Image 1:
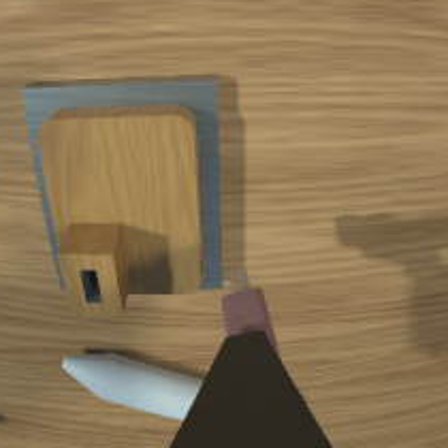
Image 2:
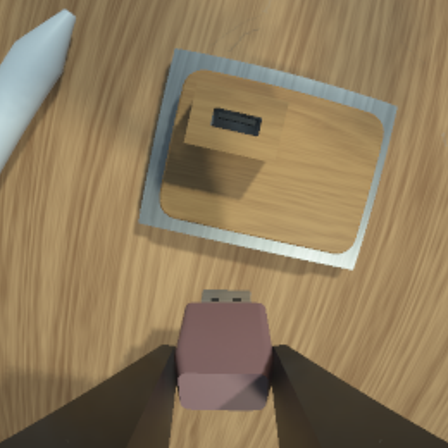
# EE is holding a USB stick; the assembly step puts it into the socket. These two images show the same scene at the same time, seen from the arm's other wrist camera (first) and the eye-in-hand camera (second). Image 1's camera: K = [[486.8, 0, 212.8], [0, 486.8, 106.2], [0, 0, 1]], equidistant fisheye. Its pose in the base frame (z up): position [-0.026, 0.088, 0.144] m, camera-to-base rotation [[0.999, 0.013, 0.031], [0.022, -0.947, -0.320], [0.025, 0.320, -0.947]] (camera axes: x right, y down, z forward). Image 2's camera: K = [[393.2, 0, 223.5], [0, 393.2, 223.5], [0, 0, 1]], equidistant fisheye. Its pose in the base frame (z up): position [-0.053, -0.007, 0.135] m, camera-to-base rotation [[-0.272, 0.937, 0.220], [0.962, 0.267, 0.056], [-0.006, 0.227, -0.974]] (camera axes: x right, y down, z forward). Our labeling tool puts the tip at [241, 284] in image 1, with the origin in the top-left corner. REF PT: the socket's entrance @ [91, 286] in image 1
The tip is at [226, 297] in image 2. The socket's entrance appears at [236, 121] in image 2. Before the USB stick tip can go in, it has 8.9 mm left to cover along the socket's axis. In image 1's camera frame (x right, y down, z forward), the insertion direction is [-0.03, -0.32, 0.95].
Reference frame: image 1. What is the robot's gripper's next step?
Tilt the USB stick's tail end 3° to the left, pivoting on its tip. Twist it 13° clockwise, as seen from its tail end. Shift the USB stick 41 mm to the left and 14 mm away from the viewer. Then guide it straight in.
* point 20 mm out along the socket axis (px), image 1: [77, 334]
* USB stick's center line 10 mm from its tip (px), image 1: [246, 310]
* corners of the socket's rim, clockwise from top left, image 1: [79, 269], [96, 270], [102, 302], [86, 302]
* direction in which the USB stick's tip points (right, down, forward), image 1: [-0.08, -0.32, 0.94]
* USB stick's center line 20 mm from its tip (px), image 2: [224, 340]
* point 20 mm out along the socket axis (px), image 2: [238, 118]
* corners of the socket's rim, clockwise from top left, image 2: [214, 106], [262, 118], [258, 137], [210, 126]
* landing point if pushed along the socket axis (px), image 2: [226, 284]
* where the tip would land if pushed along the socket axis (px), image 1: [239, 264]
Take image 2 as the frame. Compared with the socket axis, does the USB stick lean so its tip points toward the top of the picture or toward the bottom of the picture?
up
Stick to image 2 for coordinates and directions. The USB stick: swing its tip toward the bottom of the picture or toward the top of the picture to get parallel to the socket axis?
down
